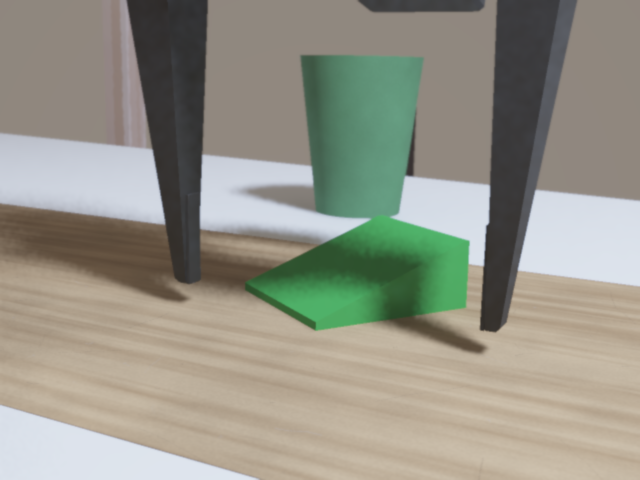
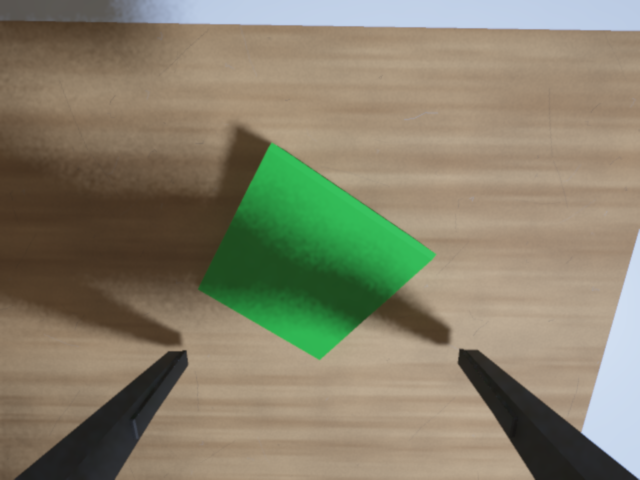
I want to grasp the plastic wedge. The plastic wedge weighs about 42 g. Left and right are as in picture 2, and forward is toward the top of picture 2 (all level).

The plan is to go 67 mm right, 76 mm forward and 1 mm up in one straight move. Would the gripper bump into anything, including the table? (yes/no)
yes
